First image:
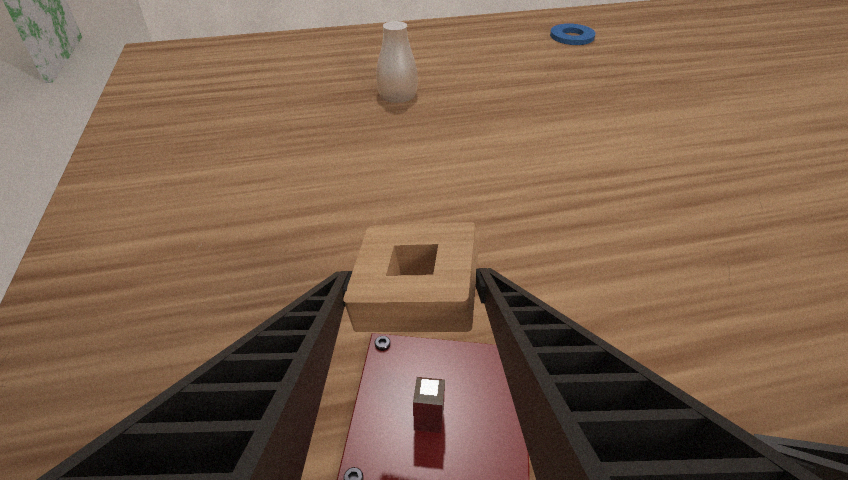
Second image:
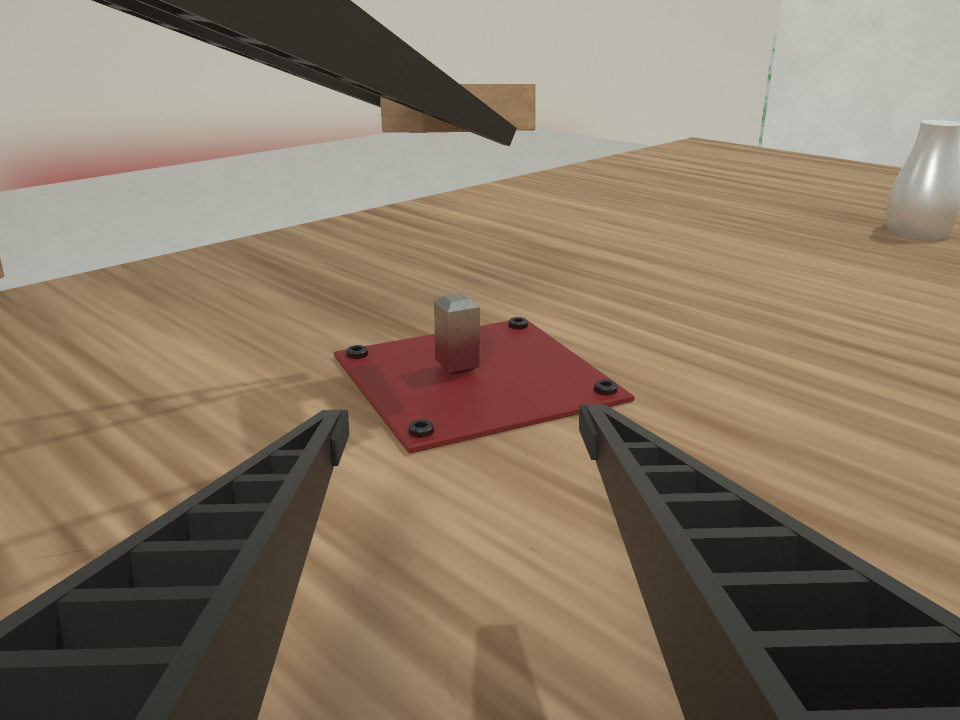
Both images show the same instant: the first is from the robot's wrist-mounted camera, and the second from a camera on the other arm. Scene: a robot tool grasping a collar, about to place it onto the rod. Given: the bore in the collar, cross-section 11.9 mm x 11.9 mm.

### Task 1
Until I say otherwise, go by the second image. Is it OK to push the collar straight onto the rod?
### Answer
No. Swing the collar's upper end 8.9 degrees towards the camera, pivoting on its lower end. Move the collar 0.36 cm towards the camera. Then guide it straight on.
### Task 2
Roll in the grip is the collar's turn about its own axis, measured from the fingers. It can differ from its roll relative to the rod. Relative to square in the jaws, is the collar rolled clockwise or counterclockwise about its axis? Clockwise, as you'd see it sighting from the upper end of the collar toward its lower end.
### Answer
clockwise
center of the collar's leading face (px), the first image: (419, 289)
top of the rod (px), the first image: (429, 387)
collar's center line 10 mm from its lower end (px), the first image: (413, 261)
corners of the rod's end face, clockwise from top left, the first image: (421, 379), (438, 380), (437, 395), (419, 393)
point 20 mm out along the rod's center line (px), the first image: (429, 349)
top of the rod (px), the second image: (456, 297)
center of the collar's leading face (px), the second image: (456, 131)
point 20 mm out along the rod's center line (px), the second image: (455, 224)
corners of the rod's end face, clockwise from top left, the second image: (443, 295), (461, 292), (469, 298), (451, 301)
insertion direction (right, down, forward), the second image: [0.00, 0.91, 0.42]
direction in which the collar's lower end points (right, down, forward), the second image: [0.02, 0.96, 0.27]
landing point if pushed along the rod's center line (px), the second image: (457, 292)
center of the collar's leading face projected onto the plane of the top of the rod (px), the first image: (420, 381)
